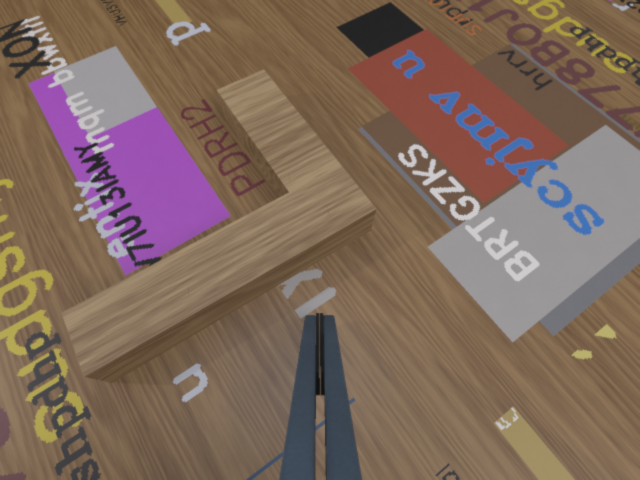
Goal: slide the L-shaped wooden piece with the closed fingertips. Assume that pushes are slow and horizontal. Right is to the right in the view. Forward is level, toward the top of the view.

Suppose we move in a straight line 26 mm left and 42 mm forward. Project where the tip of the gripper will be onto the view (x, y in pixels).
[262, 229]

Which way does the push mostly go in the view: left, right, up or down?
up

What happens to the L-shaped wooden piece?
It slides along with almost no turn.
